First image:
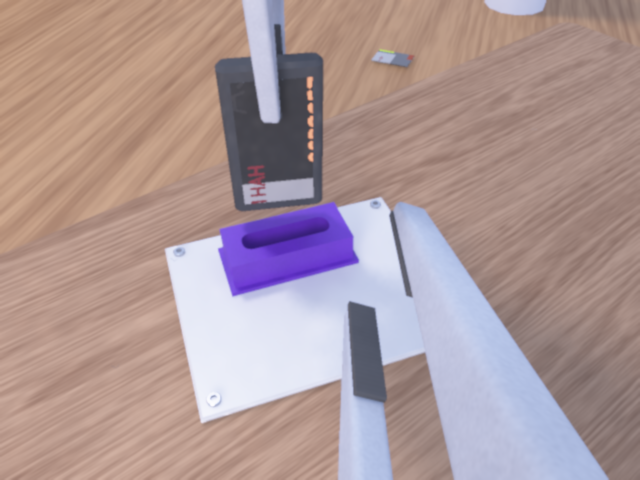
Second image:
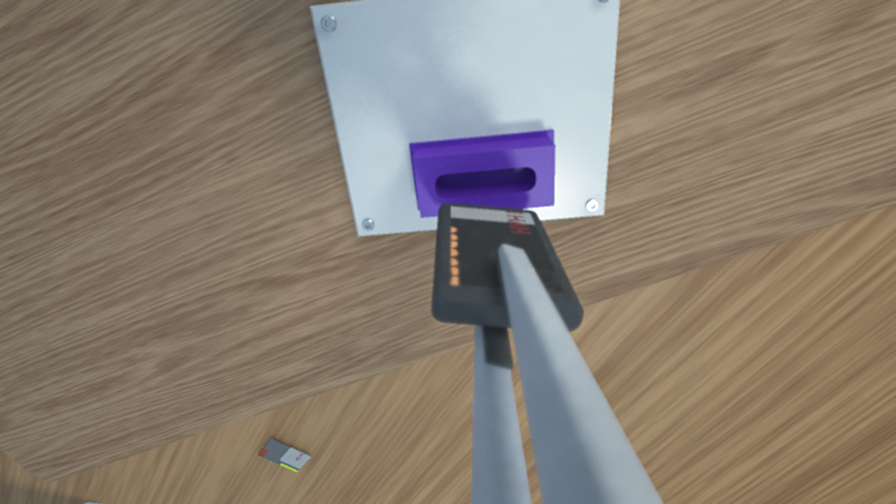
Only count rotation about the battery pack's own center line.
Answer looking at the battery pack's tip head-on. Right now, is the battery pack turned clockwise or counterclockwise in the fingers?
clockwise

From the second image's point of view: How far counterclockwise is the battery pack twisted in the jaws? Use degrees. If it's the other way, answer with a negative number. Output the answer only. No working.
14
